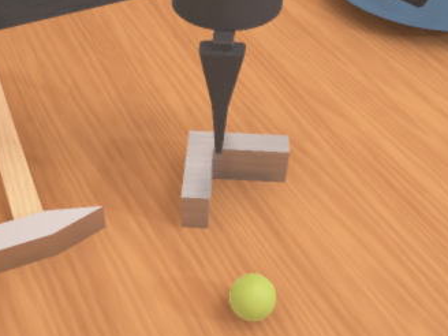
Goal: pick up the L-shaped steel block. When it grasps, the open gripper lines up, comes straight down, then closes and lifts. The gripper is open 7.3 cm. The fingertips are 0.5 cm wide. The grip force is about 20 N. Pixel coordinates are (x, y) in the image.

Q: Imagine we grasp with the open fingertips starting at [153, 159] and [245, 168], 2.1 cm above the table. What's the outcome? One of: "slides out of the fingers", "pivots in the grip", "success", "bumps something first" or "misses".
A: success
